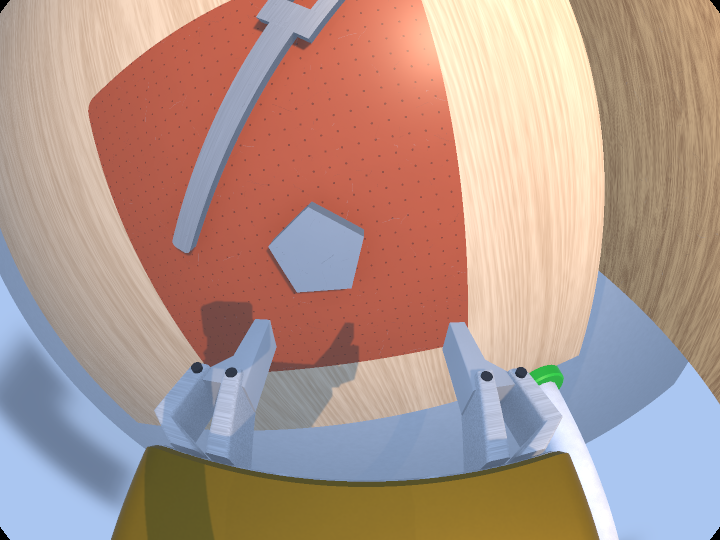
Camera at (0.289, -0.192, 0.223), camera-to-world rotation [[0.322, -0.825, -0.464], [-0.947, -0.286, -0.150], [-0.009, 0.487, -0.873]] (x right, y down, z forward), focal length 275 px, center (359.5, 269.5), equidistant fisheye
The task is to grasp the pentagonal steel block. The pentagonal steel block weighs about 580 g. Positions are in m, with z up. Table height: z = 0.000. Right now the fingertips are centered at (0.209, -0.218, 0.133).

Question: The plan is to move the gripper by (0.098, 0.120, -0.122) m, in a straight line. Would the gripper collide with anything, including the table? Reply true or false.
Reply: false

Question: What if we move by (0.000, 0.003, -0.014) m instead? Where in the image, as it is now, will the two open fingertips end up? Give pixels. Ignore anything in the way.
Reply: (274, 314) and (433, 316)
